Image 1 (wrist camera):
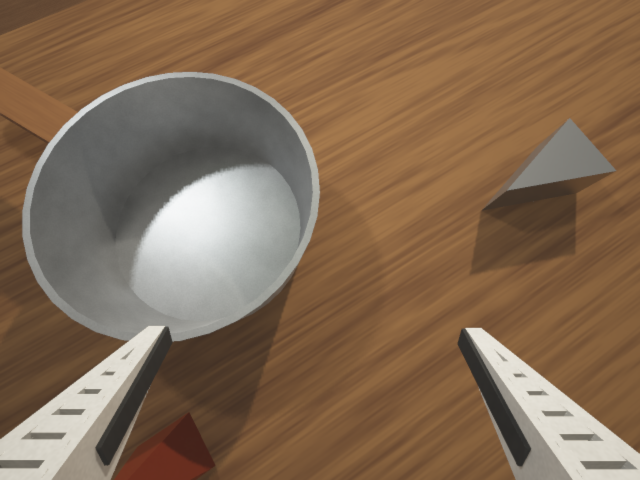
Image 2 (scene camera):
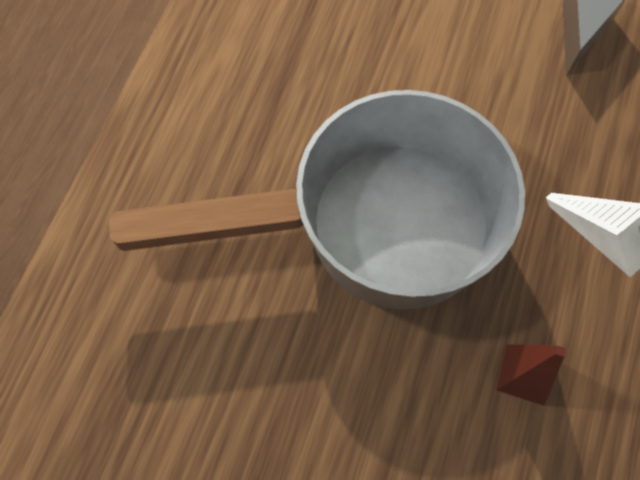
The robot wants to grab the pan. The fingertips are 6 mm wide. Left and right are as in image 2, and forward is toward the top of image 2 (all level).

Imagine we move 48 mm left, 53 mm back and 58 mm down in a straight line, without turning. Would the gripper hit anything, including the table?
No.
